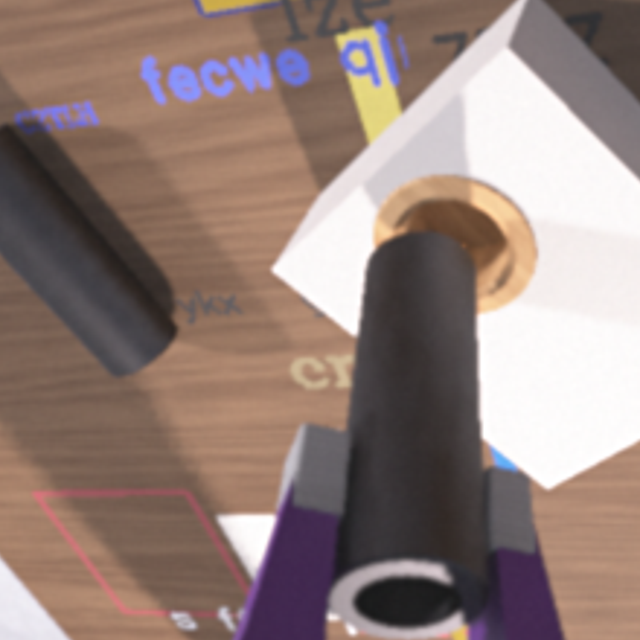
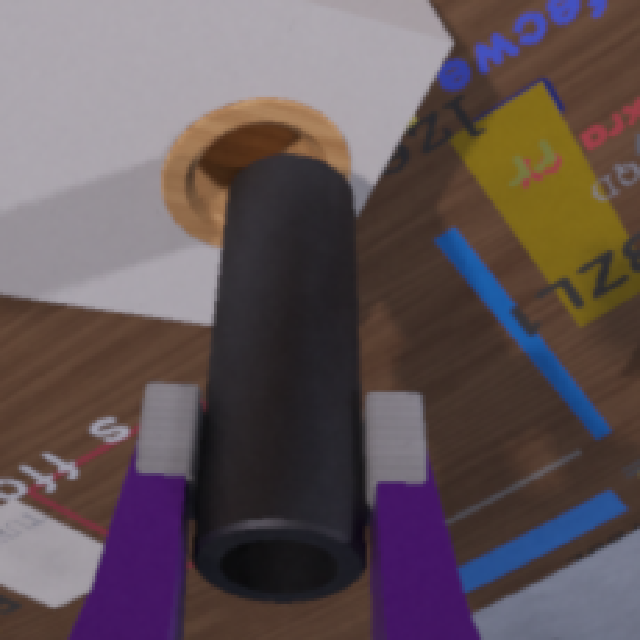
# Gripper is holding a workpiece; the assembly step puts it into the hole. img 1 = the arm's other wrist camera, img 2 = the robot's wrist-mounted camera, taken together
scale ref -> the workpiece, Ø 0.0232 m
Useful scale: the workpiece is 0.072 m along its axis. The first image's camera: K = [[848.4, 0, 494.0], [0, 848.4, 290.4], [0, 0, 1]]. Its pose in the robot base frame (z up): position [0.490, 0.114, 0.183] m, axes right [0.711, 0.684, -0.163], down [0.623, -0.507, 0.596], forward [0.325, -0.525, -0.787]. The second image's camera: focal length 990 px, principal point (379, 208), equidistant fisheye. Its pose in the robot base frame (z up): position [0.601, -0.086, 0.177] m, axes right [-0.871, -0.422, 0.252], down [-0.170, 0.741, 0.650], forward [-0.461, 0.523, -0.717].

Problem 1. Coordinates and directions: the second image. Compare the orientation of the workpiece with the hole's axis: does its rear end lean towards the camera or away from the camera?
Towards
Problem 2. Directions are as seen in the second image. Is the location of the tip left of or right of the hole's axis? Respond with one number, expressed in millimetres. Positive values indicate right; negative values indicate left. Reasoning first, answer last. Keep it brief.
Tip at (290, 204), hole at (257, 180)
Gap along the axis ≈ 9.7 mm
Pushed straight in, it lands at (281, 170)
Its miss has a component of 25.4 px right
Scale that way ≈ 5.34 px/mm
Offset = 25.4 / 5.34 = 4.8 mm
Final answer: 4.8
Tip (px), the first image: (420, 275)
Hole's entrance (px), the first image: (453, 251)
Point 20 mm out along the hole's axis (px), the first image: (432, 308)
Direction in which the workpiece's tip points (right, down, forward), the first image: [-0.04, -0.66, 0.75]
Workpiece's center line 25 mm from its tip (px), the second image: (286, 306)
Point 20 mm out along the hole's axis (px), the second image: (276, 253)
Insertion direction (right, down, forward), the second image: [-0.25, -0.65, 0.72]
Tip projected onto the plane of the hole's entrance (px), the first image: (431, 249)
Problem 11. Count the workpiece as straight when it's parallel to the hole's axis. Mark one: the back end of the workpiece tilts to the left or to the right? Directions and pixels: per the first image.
right
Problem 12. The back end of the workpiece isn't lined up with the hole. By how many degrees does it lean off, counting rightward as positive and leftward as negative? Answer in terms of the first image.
+12°
